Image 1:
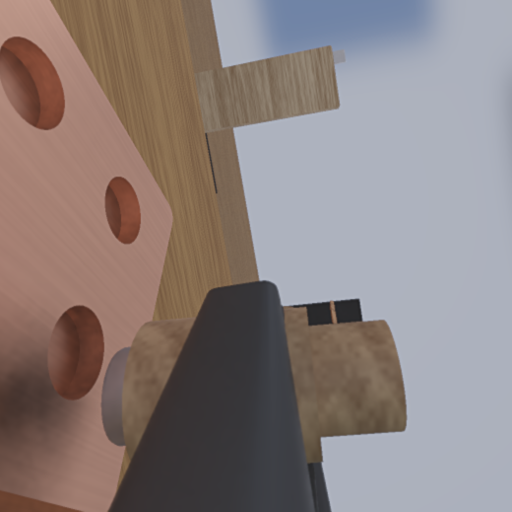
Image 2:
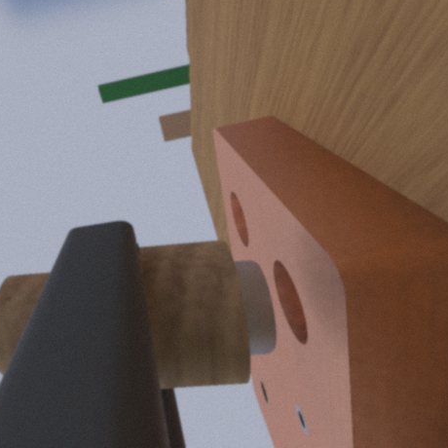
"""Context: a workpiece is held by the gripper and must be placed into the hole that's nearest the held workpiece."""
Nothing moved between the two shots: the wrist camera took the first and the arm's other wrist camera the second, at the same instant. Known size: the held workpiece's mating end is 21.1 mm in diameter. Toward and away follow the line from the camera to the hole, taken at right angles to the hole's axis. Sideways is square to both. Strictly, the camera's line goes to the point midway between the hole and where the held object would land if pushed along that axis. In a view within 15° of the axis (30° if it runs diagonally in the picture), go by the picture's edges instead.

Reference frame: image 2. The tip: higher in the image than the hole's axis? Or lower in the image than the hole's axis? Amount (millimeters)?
Higher, 0.2 mm
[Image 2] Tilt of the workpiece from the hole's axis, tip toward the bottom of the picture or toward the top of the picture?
Down
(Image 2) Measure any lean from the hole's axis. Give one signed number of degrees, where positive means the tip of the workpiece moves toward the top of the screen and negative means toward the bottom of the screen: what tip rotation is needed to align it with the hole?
6
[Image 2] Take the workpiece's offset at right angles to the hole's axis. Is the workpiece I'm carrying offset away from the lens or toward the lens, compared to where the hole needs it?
It's offset toward the lens.
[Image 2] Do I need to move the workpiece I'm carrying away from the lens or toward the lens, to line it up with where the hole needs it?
I need to move it away from the lens.
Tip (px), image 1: (121, 394)
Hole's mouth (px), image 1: (78, 350)
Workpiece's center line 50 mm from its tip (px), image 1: (334, 377)
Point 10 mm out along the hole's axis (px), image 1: (117, 347)
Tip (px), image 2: (262, 304)
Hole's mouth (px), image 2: (288, 300)
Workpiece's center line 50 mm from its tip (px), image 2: (60, 319)
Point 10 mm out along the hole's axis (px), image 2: (251, 307)
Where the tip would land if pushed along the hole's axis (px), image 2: (300, 297)
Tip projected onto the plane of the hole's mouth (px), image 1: (86, 397)
